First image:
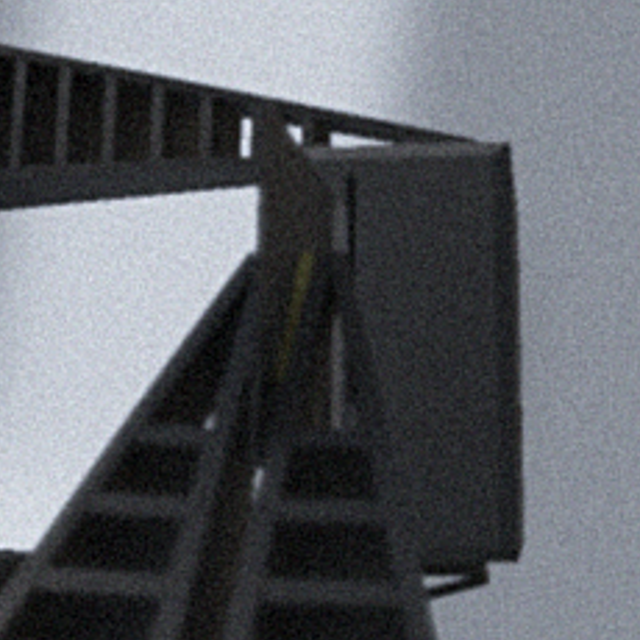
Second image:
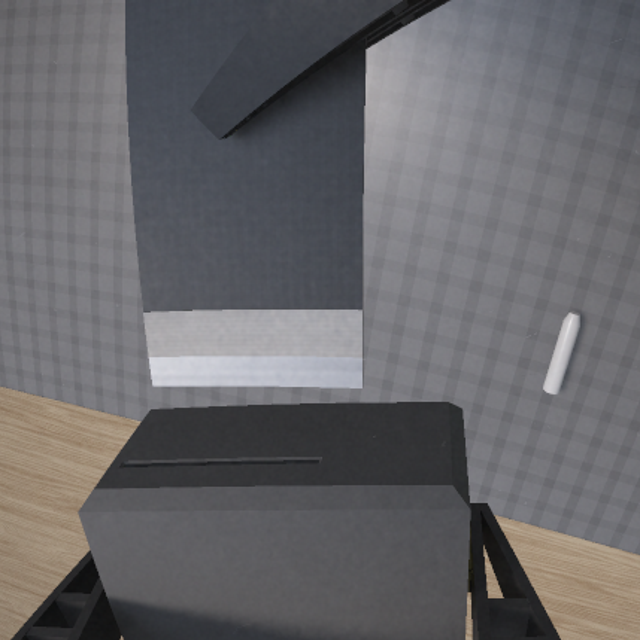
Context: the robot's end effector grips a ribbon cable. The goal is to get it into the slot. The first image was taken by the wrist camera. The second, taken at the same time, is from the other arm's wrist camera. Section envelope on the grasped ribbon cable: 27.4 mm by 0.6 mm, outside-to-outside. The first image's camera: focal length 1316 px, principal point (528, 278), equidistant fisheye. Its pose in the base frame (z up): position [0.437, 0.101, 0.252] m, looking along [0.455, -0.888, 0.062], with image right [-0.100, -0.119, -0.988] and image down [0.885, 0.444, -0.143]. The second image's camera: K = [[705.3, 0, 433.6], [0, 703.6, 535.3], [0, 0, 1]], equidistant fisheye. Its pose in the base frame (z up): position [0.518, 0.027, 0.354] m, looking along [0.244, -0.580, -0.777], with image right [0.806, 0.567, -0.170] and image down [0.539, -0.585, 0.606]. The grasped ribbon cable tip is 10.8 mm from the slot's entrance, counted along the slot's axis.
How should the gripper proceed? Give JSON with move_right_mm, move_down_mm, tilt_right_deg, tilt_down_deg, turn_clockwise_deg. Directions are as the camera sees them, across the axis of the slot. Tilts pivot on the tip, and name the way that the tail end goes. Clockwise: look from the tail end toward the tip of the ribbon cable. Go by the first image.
{"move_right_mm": -0.5, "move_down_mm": -6.6, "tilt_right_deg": -2, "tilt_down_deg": -2, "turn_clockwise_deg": -1}
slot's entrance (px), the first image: (352, 286)
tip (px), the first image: (341, 331)
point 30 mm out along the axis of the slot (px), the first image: (307, 243)
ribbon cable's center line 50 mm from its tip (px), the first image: (263, 284)
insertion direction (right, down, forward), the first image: [0.01, 0.15, 0.99]
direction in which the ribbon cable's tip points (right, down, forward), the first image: [-0.02, 0.11, 0.99]
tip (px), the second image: (254, 385)
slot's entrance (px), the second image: (216, 461)
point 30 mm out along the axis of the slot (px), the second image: (182, 240)
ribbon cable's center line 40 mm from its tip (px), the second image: (240, 57)
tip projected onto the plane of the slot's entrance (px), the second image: (264, 459)
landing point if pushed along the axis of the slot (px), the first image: (355, 341)
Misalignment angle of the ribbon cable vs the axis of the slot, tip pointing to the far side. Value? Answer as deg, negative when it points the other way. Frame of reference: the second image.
-1.3
